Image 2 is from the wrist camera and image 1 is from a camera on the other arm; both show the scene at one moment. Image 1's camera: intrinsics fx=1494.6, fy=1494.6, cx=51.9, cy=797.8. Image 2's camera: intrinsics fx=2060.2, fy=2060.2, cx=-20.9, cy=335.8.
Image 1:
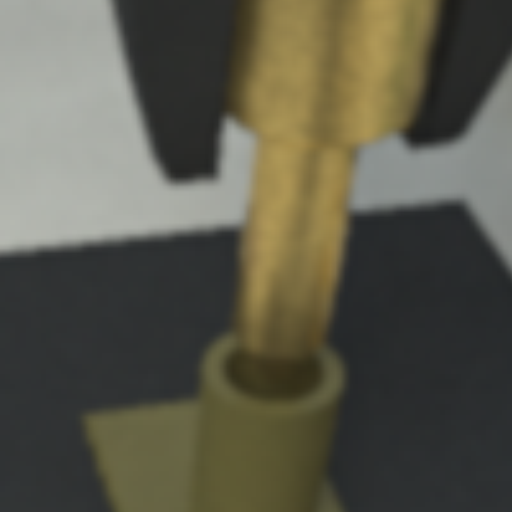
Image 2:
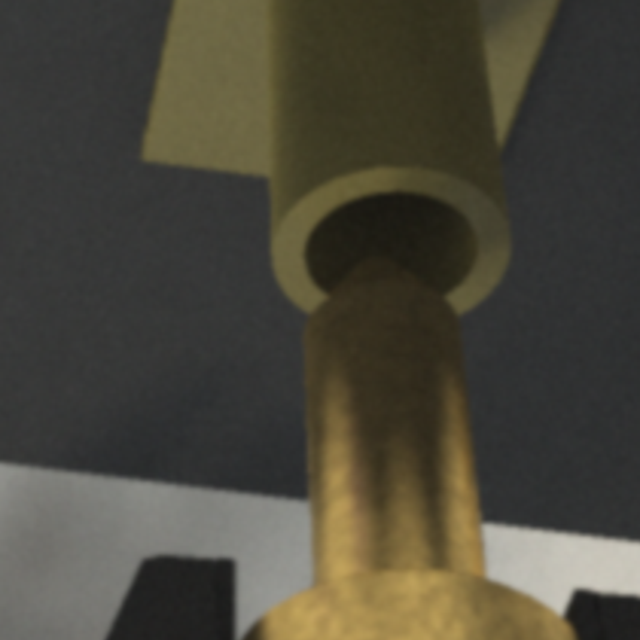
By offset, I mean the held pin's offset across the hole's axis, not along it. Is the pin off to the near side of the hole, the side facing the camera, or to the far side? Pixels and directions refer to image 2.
far
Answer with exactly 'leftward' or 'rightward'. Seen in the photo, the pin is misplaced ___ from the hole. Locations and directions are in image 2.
leftward
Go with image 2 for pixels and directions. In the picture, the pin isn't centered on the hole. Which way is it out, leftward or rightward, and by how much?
Leftward, 1 mm
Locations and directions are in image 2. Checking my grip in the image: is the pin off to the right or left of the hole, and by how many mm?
Left, 1 mm
